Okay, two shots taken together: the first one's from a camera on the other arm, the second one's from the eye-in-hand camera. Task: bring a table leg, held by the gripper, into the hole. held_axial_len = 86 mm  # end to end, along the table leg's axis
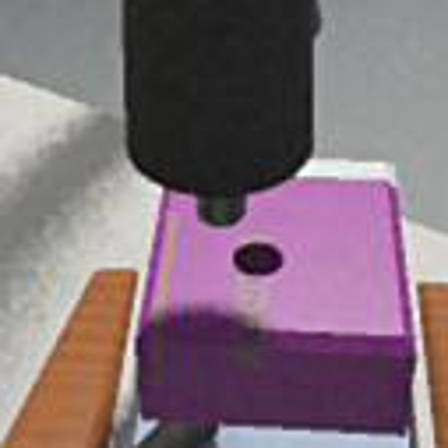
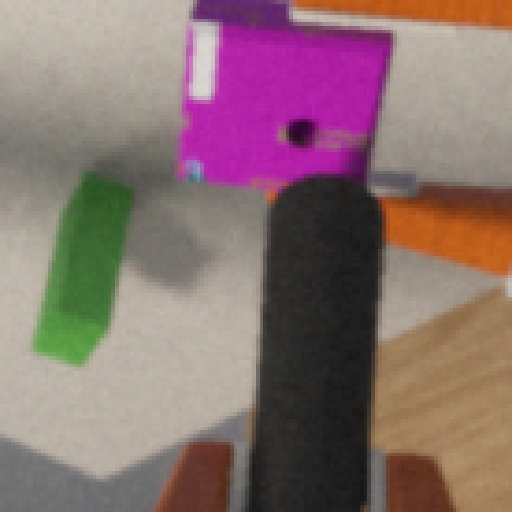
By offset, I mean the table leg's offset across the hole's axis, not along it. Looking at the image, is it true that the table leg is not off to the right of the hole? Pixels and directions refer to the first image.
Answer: Yes
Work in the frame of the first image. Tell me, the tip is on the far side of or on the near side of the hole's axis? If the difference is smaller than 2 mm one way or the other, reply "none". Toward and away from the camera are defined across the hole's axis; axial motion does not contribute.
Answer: Near side
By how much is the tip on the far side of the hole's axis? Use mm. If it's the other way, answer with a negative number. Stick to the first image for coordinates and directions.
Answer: -5.3
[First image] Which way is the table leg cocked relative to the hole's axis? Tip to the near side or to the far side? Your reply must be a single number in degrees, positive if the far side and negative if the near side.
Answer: -1
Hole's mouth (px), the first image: (258, 259)
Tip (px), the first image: (220, 213)
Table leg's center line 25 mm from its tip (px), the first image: (217, 19)
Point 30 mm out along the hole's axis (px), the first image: (261, 53)
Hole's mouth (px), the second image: (303, 133)
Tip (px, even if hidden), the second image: (328, 191)
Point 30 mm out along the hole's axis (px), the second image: (295, 225)
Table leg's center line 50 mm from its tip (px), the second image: (314, 383)
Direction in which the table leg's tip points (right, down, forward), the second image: [0.13, -0.64, 0.76]
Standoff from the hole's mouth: 11.9 mm
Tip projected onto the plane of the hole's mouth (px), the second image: (329, 156)
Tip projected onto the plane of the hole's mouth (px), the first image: (221, 288)
